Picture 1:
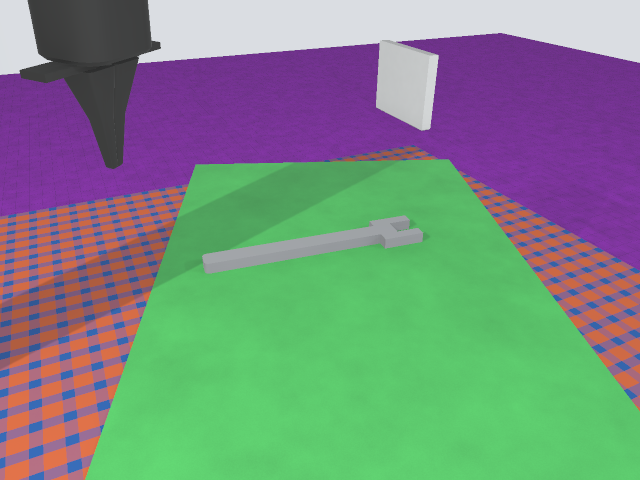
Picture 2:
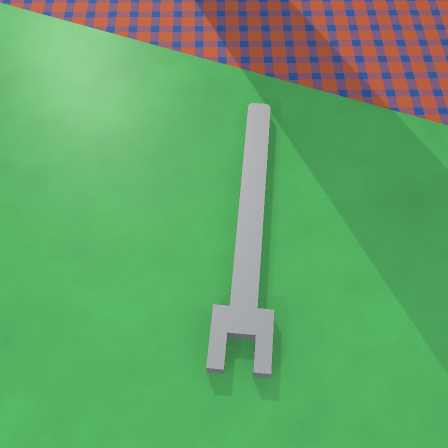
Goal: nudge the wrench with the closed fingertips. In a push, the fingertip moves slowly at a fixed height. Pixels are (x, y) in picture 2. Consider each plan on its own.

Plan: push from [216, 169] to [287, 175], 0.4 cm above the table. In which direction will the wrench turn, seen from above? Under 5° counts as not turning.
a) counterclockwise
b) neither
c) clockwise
c

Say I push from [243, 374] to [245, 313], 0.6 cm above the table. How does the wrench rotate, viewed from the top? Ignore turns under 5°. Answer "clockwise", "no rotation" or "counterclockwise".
no rotation

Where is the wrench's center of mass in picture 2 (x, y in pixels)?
[249, 234]

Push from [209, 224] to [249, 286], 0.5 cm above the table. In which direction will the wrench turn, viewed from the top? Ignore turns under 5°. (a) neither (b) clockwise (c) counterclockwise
c

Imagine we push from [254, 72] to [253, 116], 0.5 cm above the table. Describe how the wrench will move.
It slides along with almost no turn.

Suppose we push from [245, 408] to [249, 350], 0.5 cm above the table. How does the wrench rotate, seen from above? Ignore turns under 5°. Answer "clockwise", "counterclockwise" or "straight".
straight

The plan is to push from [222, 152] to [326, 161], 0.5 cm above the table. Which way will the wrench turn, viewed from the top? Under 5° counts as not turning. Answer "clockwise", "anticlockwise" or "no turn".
clockwise

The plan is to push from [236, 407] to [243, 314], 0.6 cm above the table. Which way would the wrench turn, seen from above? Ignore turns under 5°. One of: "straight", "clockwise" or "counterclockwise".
straight

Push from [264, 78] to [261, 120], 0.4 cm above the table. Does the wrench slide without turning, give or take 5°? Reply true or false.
true
